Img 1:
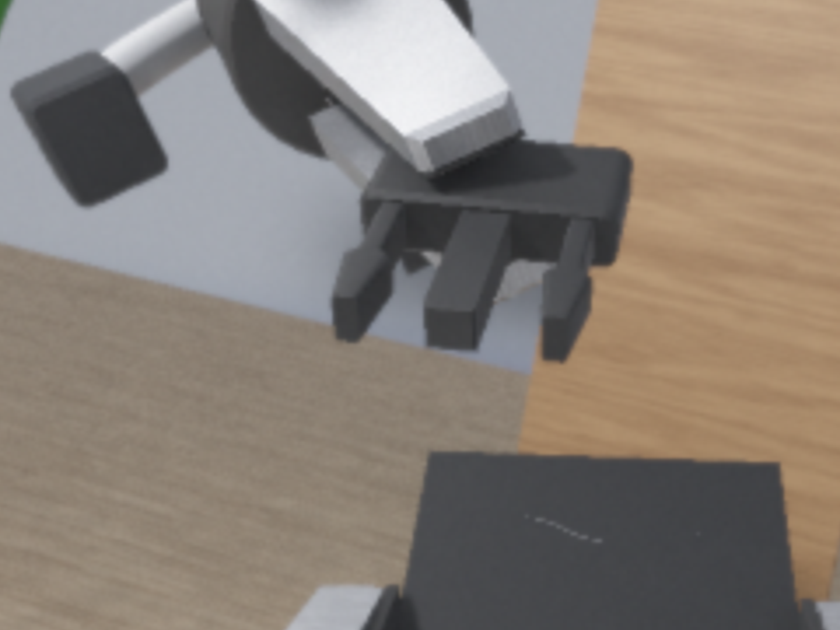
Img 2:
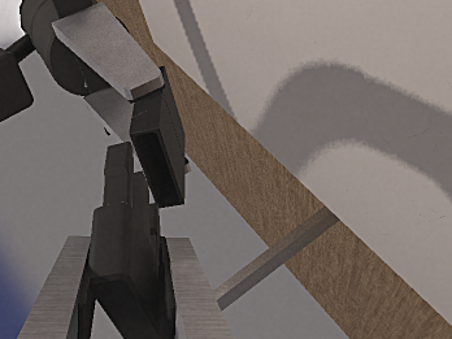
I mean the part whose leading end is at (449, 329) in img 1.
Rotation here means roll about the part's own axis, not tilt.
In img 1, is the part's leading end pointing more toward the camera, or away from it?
Toward

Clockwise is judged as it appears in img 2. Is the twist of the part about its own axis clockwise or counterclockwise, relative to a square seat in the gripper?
Counterclockwise

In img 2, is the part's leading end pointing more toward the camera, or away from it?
Away

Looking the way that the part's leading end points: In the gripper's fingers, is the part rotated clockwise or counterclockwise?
Counterclockwise

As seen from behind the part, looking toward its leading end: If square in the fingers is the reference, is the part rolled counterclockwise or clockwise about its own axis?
Counterclockwise
